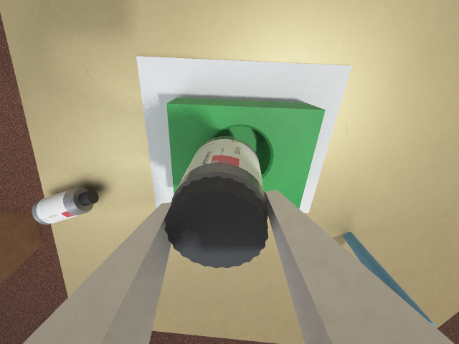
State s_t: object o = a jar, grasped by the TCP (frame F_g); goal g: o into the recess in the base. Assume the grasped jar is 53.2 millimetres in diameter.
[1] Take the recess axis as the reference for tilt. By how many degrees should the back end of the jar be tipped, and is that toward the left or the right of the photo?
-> 5°, toward the right.
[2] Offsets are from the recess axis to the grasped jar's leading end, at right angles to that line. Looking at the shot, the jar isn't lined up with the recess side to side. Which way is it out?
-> Left
